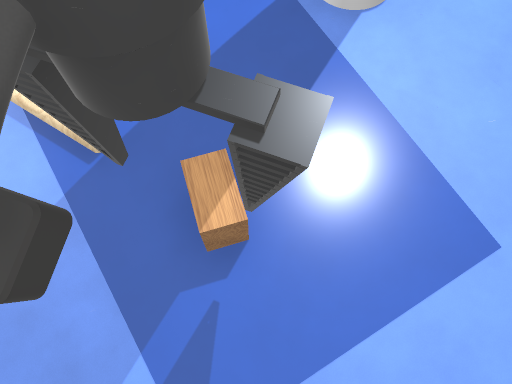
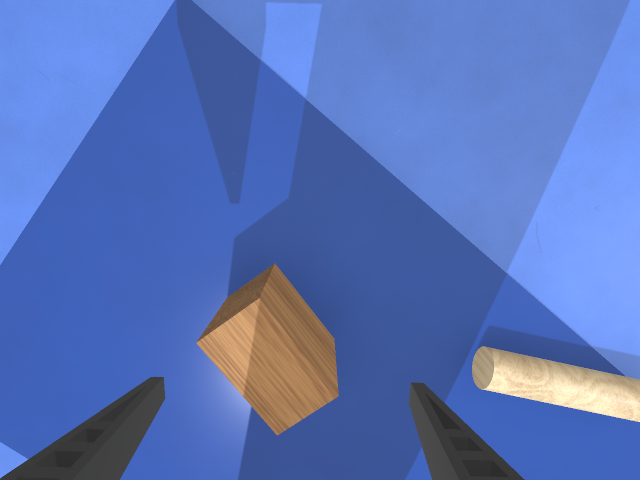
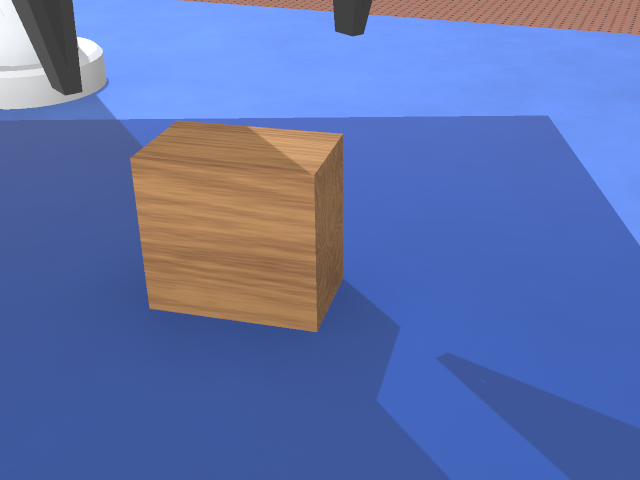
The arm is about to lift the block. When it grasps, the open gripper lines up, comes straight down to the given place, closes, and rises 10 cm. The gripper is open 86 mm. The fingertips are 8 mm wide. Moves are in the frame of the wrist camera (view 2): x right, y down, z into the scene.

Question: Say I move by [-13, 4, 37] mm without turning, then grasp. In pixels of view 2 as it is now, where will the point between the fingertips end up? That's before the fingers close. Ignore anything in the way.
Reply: [266, 364]

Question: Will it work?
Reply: Yes.

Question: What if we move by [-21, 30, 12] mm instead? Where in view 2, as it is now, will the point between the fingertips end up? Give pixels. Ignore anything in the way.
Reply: [235, 454]

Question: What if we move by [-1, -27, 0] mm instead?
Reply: [283, 313]
